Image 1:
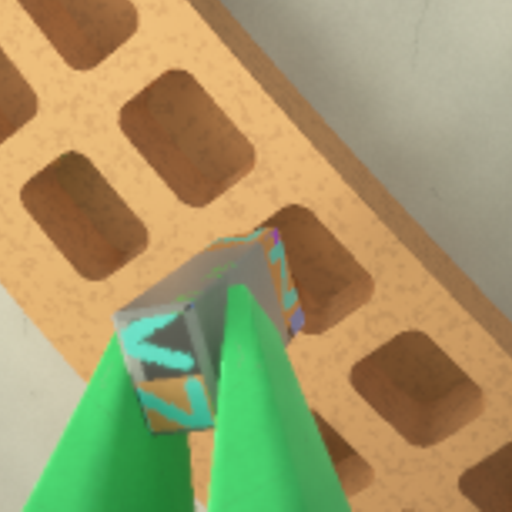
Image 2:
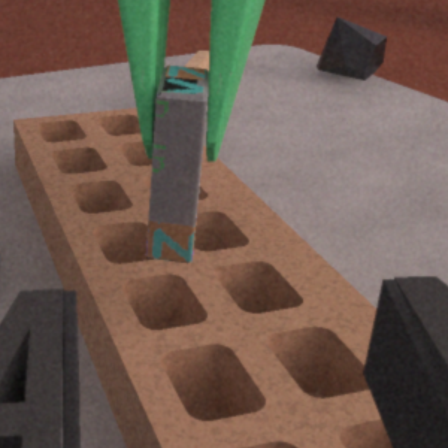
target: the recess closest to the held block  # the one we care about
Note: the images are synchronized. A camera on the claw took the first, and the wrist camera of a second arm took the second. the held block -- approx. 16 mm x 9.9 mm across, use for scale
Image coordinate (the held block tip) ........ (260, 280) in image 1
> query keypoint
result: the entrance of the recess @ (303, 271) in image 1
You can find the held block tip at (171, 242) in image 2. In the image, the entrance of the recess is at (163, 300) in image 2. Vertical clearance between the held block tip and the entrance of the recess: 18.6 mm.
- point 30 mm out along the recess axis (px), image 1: (275, 345)
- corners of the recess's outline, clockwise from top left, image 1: (223, 250), (297, 195), (384, 289), (309, 343)
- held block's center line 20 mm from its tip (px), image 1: (219, 322)
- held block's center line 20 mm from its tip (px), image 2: (178, 162)
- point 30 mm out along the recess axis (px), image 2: (164, 182)
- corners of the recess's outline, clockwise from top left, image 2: (118, 281), (179, 272), (213, 321), (144, 332)
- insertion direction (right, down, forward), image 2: [0.01, 0.96, 0.27]
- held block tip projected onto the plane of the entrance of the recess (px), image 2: (170, 316)
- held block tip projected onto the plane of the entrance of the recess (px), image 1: (280, 241)

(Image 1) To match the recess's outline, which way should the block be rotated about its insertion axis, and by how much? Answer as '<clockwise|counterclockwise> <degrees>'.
counterclockwise 24

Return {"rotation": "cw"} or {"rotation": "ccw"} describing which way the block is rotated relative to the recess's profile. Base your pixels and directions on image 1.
{"rotation": "cw"}

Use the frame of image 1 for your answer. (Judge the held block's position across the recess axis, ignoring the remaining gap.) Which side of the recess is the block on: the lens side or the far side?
the lens side

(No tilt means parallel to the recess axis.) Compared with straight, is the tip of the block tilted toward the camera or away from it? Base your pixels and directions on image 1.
The tip is tilted 2° away from the camera.

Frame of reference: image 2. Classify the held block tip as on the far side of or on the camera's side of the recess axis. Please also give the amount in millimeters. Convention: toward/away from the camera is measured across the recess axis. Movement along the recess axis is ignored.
6.5 mm to the camera's side

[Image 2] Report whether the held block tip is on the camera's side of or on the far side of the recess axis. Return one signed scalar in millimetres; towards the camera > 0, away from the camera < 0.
6.5
